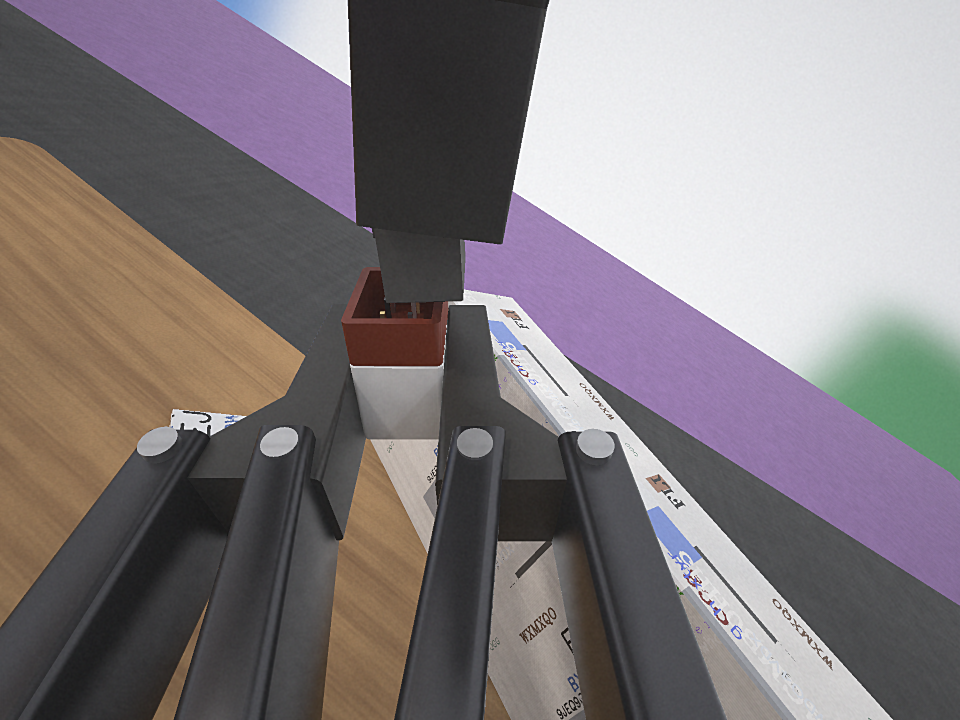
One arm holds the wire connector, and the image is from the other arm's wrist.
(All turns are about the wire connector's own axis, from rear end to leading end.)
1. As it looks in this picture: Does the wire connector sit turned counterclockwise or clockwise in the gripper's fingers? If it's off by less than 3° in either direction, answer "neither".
neither
